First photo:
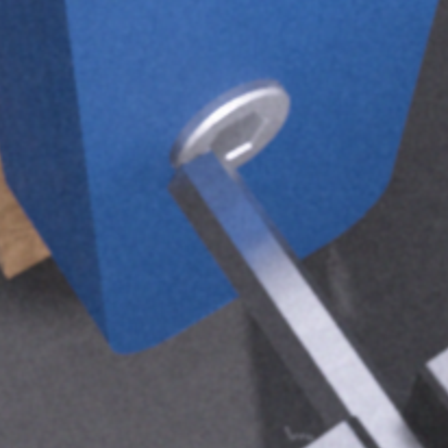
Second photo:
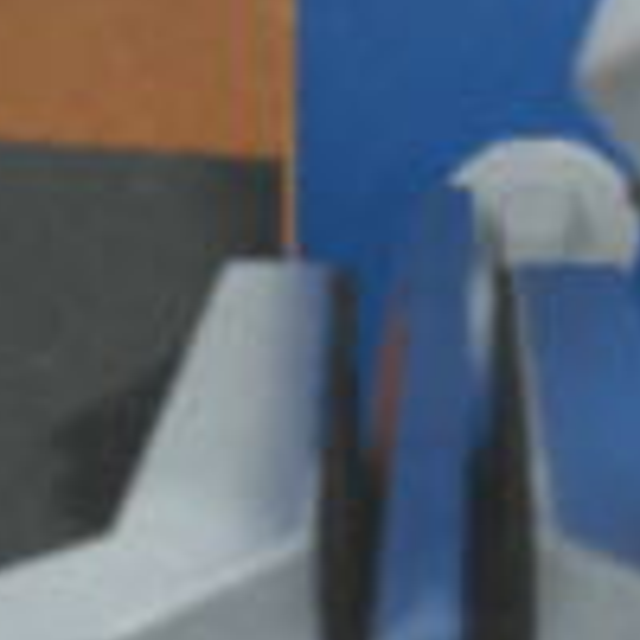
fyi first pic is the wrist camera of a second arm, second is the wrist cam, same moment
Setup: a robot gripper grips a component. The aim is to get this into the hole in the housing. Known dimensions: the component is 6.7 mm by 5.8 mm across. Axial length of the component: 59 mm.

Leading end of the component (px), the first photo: (194, 169)
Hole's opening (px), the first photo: (236, 138)
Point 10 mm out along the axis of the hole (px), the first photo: (293, 215)
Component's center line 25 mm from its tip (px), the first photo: (342, 382)
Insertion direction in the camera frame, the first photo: [-0.55, -0.71, 0.43]
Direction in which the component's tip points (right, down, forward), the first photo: [-0.54, -0.72, 0.44]
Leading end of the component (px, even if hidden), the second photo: (448, 226)
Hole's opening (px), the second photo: (537, 239)
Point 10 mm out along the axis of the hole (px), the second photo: (544, 306)
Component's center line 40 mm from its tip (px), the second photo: (424, 576)
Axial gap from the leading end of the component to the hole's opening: 1.3 mm
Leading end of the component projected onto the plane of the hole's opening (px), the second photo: (448, 218)
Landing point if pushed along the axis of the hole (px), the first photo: (187, 159)
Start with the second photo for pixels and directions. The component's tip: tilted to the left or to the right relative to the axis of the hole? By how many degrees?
Right, 1 degree
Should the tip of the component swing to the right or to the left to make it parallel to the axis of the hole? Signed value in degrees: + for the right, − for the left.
-1
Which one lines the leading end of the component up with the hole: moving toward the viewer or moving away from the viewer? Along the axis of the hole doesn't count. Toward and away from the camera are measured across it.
Away
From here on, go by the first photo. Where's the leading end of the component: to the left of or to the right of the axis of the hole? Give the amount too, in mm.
Left, 5.0 mm
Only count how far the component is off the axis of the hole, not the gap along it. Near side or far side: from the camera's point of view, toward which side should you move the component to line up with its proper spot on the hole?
Far side
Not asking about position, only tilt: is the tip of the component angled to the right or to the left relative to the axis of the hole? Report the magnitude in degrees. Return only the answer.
Right, 1 degree
